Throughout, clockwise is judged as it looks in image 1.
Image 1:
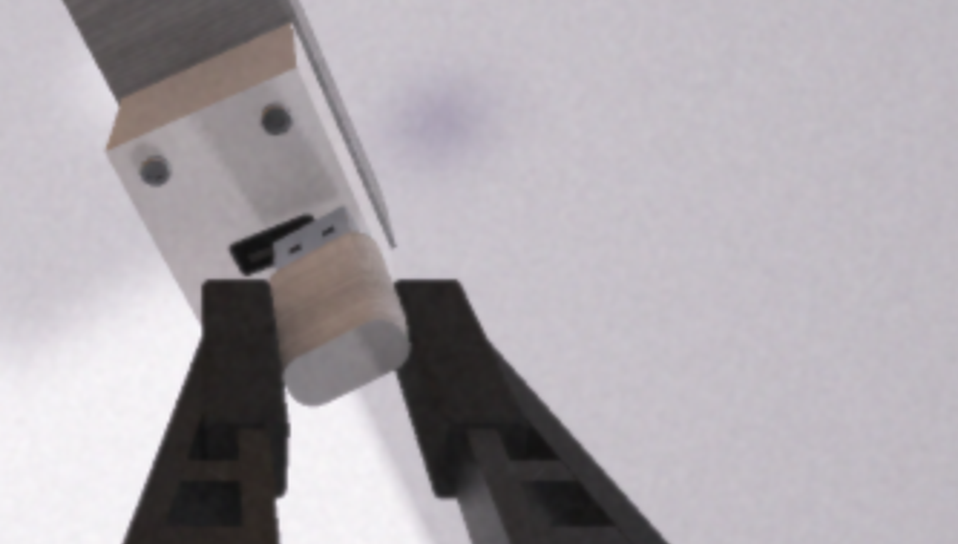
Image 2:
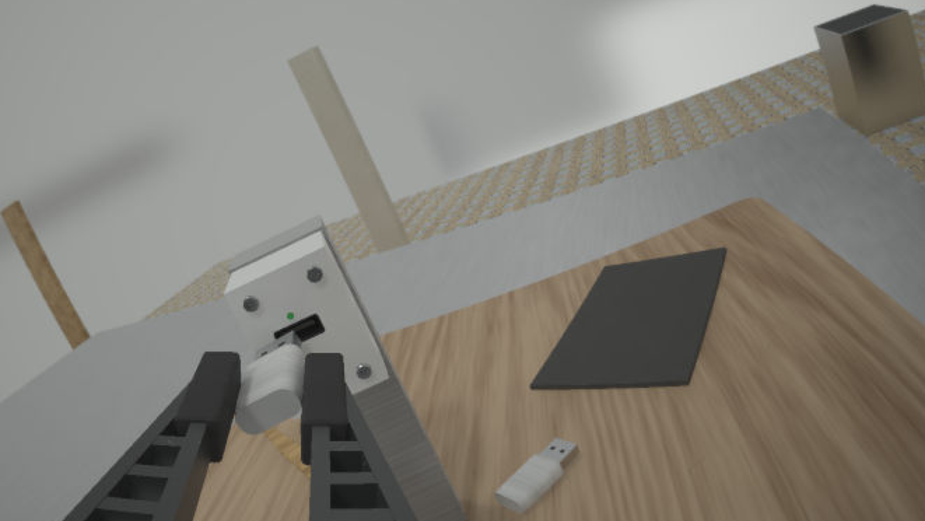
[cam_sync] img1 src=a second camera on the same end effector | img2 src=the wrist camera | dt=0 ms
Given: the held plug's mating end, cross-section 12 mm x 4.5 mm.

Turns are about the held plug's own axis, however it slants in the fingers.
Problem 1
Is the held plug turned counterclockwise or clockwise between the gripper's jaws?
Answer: counterclockwise
